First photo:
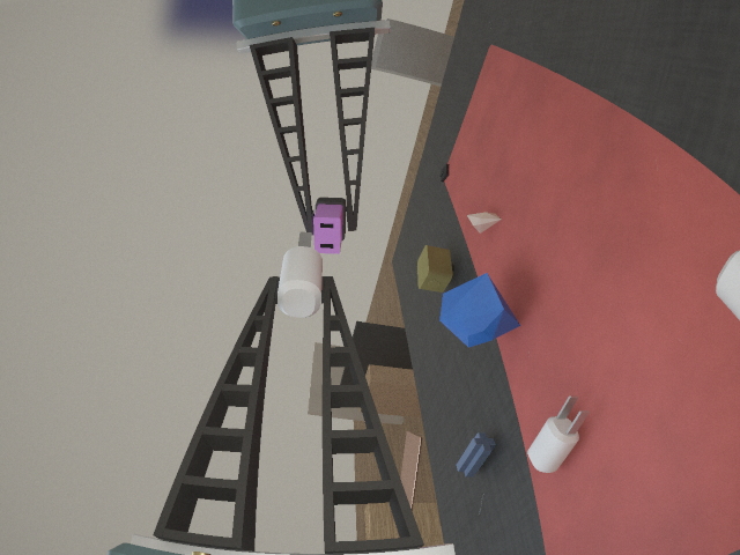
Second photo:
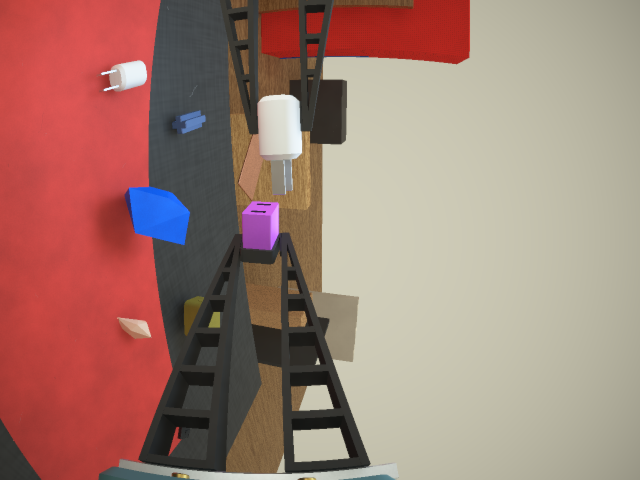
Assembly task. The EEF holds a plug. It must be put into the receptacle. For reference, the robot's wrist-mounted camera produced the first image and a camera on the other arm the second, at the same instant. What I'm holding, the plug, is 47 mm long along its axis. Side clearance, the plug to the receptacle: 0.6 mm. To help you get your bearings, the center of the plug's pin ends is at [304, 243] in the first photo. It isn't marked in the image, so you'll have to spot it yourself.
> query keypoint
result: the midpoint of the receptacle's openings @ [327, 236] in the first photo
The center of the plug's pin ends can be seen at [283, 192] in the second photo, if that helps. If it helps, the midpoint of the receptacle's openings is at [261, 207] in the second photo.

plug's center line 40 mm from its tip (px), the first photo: [299, 292]
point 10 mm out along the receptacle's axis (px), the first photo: [325, 245]
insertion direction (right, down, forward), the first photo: [0.01, -0.56, 0.83]
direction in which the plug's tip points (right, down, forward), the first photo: [-0.08, -0.63, 0.77]
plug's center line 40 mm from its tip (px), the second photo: [279, 111]
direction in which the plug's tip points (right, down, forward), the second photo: [0.03, 0.95, 0.30]
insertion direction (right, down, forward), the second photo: [-0.06, 0.92, 0.38]
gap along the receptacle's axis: 8 mm
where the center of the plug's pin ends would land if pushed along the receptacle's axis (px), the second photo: [282, 209]
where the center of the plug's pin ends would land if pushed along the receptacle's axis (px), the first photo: [307, 235]
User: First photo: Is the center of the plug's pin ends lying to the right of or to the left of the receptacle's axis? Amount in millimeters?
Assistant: left, 11 mm
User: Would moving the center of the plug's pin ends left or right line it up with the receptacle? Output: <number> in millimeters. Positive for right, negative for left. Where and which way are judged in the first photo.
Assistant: 11
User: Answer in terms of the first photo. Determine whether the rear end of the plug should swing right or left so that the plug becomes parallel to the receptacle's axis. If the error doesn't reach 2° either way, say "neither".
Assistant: left
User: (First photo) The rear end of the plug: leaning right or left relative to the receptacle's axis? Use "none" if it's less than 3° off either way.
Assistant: right
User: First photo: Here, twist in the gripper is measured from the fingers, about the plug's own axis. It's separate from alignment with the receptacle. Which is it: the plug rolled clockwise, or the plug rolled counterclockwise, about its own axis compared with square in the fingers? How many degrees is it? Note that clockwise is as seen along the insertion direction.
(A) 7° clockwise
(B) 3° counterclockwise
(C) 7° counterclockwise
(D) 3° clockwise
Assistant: A
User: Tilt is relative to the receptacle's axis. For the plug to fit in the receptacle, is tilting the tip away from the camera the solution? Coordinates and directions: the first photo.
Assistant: Yes
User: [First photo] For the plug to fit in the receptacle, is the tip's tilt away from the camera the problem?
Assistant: No
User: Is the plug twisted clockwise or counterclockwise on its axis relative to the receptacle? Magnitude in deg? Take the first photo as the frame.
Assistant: clockwise, 7°
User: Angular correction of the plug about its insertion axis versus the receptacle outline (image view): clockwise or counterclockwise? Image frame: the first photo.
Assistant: counterclockwise
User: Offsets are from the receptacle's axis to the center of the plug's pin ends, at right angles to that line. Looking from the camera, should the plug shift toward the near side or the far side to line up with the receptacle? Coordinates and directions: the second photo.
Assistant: Far side
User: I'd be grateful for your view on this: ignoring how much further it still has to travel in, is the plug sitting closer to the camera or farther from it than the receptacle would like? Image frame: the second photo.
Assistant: closer
